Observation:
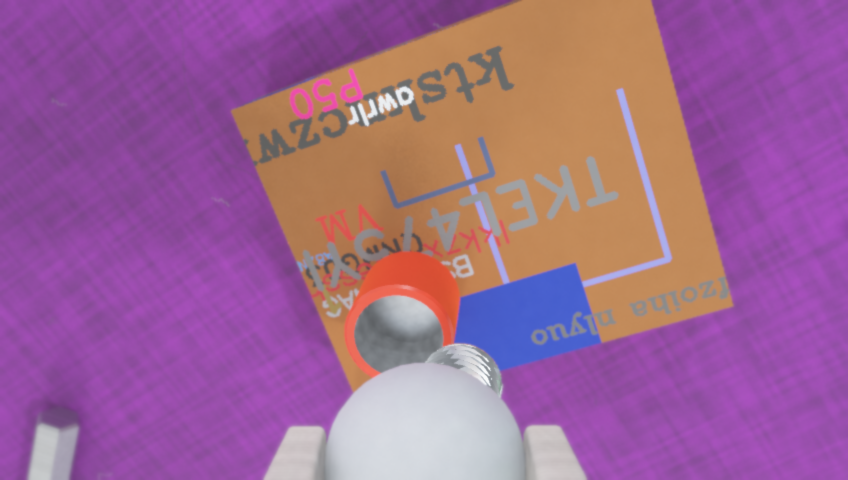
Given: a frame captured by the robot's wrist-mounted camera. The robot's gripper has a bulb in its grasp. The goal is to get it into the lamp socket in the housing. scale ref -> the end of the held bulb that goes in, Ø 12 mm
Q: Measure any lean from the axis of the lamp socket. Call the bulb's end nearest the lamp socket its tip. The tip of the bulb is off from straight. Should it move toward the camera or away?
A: toward
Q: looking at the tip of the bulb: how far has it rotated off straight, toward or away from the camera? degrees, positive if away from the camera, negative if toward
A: +6°
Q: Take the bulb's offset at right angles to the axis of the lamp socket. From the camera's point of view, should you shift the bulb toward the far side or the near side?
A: The near side
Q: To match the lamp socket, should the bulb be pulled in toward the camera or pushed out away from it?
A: Pulled in
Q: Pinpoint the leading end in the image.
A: [462, 381]
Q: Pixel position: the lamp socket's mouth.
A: [398, 337]
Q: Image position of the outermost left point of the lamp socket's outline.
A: [354, 328]
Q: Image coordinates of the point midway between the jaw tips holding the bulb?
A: [424, 465]
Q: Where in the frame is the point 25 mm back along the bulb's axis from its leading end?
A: [426, 461]
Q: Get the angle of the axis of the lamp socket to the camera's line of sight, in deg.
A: 27°
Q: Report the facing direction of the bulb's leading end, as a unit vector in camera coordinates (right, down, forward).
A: [0.21, -0.18, 0.96]
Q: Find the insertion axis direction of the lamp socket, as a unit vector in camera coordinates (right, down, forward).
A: [0.10, -0.31, 0.94]
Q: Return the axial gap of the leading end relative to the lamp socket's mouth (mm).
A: 4.1 mm
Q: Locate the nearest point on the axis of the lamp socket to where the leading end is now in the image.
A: [394, 349]
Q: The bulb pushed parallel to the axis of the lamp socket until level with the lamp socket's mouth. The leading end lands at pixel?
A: [463, 367]
